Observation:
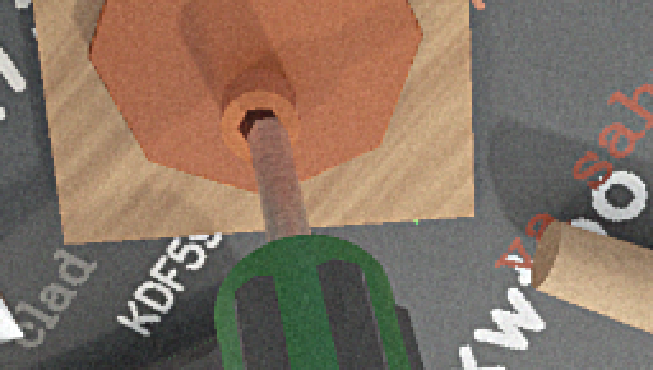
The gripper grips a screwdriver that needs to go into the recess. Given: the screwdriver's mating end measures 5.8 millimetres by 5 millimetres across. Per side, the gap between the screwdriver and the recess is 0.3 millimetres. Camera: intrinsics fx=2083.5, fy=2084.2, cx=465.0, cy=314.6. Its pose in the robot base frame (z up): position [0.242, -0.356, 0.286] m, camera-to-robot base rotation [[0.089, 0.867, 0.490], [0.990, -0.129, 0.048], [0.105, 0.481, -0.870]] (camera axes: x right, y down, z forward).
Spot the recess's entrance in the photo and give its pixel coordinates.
(260, 127)
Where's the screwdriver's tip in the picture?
(267, 133)
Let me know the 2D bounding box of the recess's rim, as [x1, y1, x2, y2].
[238, 108, 282, 146]
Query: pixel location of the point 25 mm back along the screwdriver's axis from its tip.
(287, 230)
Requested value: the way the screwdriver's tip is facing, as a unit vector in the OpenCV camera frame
[-0.18, -0.57, 0.80]
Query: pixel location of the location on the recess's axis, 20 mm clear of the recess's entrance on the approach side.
(263, 188)
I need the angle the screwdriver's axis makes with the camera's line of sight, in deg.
31
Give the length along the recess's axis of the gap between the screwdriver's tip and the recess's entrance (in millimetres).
3
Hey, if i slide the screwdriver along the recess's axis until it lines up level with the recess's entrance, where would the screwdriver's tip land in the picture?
(266, 125)
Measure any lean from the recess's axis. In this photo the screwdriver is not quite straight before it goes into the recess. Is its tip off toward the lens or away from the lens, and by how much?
Toward the lens, 7°
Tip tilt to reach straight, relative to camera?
7° away from the camera.
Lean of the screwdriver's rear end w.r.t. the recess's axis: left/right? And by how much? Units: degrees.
4 degrees right
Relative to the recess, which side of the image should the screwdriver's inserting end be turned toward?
Right
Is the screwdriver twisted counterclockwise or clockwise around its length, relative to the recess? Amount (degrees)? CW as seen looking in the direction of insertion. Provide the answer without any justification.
0 degrees
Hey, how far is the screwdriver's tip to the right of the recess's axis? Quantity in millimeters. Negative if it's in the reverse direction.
+1
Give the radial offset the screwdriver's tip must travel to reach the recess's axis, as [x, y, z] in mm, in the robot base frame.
[0.1, -0.9, 0.0]
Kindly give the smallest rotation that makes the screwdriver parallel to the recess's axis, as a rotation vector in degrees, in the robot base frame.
[4, -7, 0]
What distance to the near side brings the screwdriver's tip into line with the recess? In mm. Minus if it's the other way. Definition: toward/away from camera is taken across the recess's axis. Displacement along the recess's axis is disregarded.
0
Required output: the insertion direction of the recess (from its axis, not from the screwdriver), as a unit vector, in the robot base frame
[0.00, 0.00, -1.00]
